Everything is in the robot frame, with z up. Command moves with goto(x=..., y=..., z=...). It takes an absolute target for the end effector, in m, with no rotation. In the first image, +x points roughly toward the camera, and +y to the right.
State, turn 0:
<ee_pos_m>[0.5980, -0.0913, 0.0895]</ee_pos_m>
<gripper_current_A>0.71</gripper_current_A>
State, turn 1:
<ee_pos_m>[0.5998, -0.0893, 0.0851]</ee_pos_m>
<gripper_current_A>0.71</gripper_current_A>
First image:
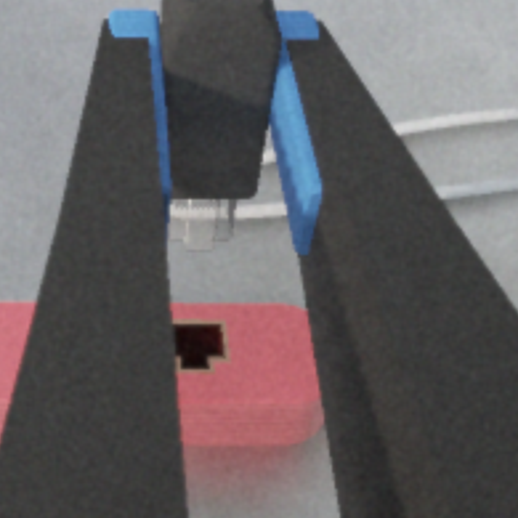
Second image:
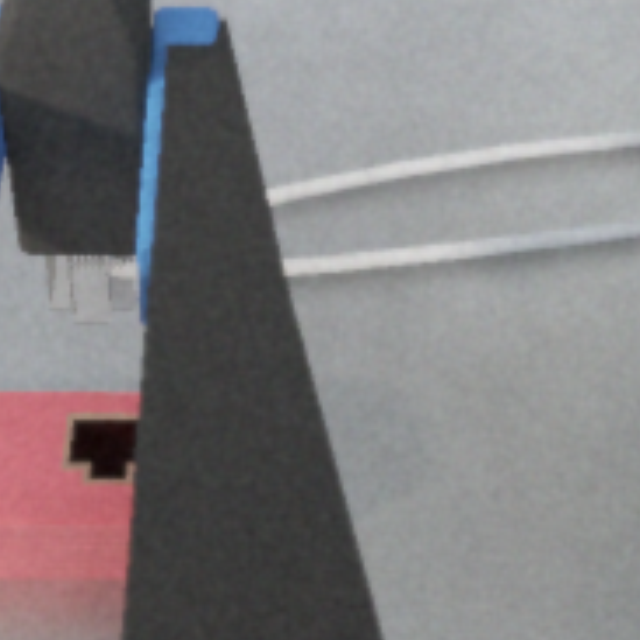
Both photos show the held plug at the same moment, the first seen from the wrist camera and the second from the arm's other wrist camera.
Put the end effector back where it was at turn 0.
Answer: goto(x=0.5980, y=-0.0913, z=0.0895)
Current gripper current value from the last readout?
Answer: 0.71 A
